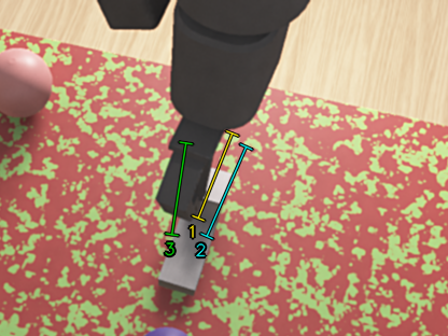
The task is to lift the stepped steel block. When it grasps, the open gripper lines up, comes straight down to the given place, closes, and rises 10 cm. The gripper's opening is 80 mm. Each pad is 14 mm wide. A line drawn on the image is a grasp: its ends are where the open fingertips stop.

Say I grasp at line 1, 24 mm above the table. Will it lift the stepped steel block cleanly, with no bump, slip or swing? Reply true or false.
true
